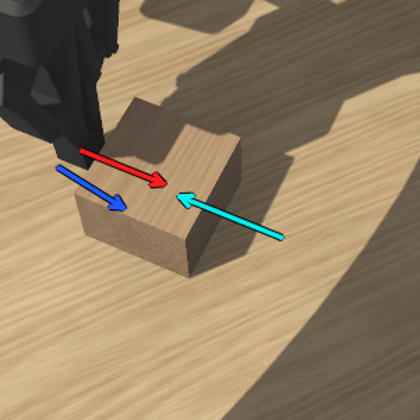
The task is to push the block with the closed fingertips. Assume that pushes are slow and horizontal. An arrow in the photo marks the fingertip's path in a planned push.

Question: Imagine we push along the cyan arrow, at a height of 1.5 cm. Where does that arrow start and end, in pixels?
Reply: From (281, 237) to (180, 196)

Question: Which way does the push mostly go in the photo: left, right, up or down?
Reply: left

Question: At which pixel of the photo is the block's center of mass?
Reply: (161, 186)

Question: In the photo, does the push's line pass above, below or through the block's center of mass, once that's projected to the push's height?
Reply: Through it

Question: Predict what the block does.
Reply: It slides along with almost no turn.
